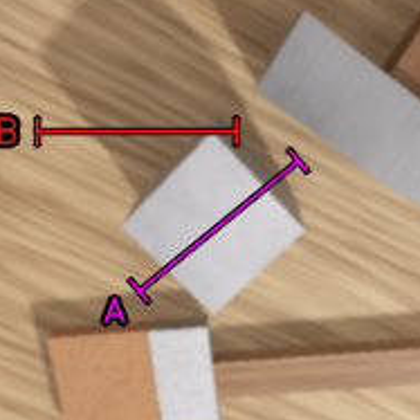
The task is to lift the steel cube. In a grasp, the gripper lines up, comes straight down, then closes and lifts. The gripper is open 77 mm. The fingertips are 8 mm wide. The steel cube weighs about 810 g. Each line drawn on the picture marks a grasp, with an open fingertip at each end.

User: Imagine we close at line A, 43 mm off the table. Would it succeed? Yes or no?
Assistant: Yes
